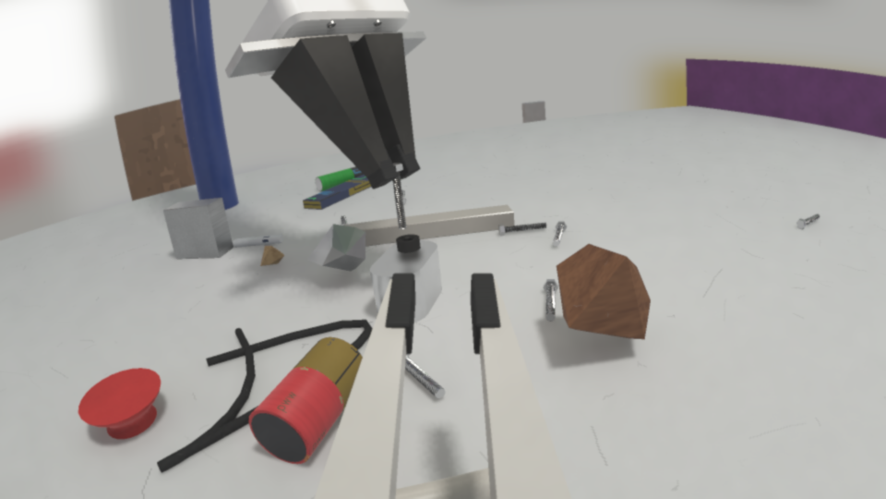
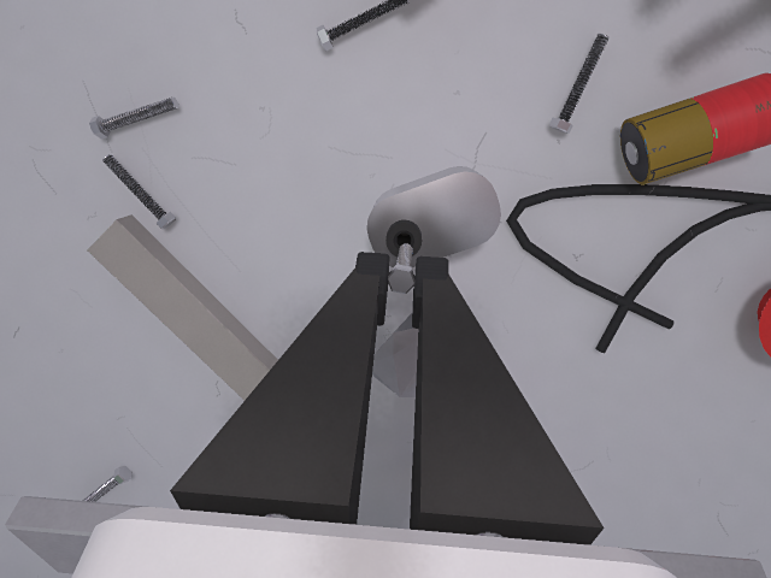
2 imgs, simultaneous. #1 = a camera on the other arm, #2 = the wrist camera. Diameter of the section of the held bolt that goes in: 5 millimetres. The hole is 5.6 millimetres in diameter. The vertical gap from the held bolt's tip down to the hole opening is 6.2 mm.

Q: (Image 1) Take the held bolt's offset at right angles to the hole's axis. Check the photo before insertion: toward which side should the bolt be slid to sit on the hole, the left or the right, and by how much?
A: The right, 2 mm
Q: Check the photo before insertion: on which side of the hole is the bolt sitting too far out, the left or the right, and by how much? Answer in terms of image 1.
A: The left, 2 mm
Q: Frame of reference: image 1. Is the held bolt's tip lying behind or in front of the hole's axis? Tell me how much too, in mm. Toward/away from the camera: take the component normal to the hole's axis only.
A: Behind, 1 mm
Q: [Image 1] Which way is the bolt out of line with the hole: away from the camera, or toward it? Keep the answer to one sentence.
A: It is out of line away from the camera.
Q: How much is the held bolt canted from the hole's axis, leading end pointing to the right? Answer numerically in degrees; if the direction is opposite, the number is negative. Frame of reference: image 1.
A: 0
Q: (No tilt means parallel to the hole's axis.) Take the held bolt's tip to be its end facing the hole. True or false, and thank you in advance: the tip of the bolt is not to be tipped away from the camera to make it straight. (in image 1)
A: False
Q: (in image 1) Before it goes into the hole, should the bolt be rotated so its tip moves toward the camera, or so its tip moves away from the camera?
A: It should be rotated so its tip moves away from the camera.
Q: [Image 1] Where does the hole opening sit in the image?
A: [407, 238]
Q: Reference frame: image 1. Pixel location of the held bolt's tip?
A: [402, 228]
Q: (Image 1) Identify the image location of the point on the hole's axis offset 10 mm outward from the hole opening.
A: [405, 221]
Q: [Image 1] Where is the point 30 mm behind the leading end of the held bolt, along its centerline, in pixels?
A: [396, 176]
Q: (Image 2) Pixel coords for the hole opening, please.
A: [403, 240]
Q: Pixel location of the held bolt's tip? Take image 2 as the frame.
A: [405, 250]
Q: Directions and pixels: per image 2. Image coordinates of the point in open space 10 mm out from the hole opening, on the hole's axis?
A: [403, 246]
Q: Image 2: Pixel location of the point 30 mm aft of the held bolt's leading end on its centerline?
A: [402, 274]
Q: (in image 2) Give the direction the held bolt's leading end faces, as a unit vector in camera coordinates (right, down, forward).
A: [0.08, -0.32, 0.94]
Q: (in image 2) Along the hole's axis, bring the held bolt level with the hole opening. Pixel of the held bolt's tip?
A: [406, 246]
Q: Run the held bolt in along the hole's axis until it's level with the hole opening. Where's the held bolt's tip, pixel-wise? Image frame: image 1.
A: [403, 238]
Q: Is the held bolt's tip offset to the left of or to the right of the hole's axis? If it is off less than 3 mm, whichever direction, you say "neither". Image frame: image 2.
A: neither
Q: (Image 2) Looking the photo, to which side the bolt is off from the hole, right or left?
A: Right
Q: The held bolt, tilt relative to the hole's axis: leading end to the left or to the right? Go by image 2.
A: Right
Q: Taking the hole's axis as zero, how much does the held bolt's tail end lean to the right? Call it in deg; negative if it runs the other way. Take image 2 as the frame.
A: -2
